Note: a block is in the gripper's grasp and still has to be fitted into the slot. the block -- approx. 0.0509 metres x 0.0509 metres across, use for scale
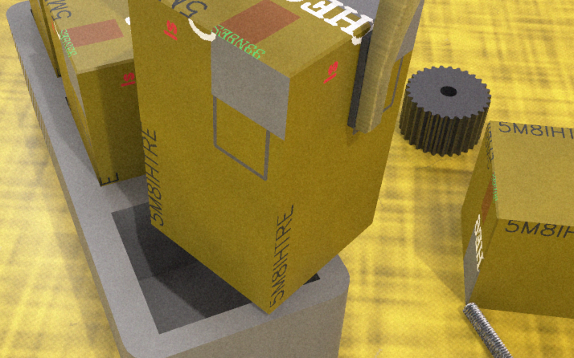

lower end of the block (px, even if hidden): (263, 225)
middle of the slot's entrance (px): (212, 244)
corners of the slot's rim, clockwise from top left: (110, 212), (256, 170), (320, 279), (159, 334)
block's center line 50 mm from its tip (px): (271, 103)
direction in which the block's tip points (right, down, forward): [-0.07, 0.65, 0.76]
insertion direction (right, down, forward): [-0.03, 0.65, 0.76]
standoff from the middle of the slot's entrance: 1.6 mm
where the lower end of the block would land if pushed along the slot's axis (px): (263, 228)
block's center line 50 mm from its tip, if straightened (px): (264, 103)

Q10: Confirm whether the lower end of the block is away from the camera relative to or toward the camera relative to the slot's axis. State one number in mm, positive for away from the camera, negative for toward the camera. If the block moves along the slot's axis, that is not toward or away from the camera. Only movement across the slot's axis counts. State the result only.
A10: 6.4

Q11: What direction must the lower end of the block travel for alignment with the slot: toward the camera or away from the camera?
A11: toward

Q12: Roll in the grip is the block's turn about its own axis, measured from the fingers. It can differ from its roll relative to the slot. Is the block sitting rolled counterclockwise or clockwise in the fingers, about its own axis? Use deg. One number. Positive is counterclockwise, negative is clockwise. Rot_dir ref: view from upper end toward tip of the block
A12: -3

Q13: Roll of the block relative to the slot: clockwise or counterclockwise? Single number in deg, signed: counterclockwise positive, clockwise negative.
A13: 25

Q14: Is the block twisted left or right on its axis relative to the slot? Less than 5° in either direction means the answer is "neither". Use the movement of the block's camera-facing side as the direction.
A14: right

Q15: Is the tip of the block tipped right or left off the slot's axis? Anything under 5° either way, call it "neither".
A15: neither

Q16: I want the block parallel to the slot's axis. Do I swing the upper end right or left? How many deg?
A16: left, 2°
